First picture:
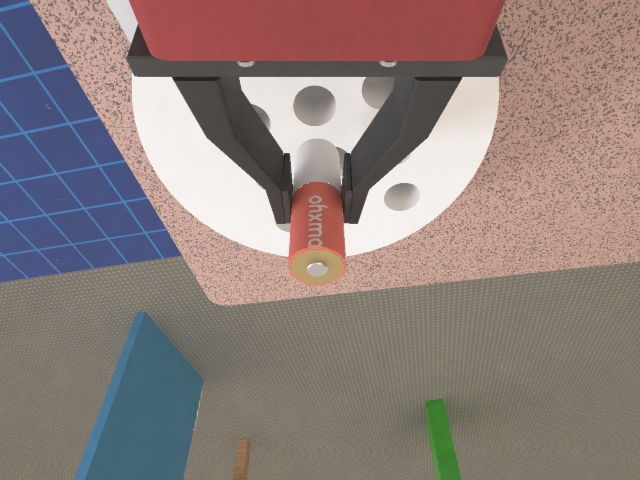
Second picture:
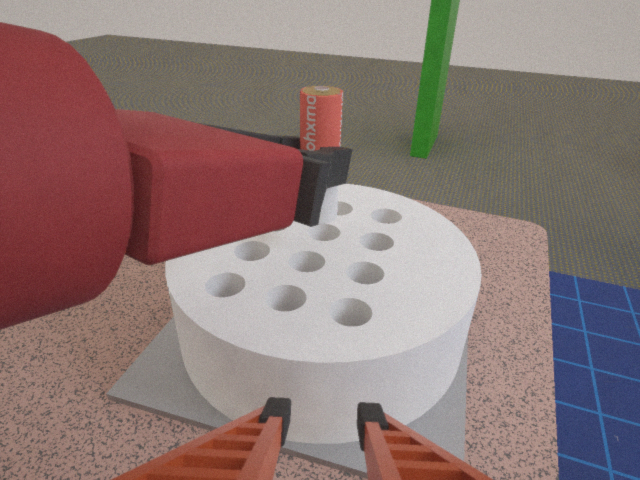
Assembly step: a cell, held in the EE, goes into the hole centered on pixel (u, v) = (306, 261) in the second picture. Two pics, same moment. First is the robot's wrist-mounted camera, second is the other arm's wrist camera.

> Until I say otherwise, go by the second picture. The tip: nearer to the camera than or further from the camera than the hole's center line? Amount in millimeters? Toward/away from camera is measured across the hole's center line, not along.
Further, 12 mm

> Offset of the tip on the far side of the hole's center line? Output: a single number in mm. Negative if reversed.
12

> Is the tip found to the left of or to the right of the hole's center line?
Right

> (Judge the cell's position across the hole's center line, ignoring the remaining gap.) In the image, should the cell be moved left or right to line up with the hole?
Left

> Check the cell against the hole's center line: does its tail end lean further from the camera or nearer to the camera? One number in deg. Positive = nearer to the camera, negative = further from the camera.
0
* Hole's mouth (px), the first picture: [314, 106]
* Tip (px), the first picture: [317, 157]
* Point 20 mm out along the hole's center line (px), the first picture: [314, 127]
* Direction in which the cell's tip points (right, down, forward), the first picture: [0.00, -0.71, 0.71]
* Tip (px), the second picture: [318, 215]
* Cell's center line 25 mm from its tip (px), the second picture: [319, 175]
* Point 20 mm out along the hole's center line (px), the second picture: [307, 231]
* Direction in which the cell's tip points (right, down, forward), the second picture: [-0.02, 0.85, 0.53]
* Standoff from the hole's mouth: 23 mm
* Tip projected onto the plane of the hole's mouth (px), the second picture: [318, 249]
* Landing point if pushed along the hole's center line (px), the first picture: [317, 131]

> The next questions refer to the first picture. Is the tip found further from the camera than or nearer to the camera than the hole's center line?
Further

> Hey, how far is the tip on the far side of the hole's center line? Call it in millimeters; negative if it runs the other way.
14
